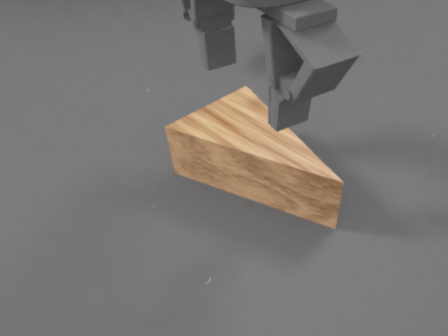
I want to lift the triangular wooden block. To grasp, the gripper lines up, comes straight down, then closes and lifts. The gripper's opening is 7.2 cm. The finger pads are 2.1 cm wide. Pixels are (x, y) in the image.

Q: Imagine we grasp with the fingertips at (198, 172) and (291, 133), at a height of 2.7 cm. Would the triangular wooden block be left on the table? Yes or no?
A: No
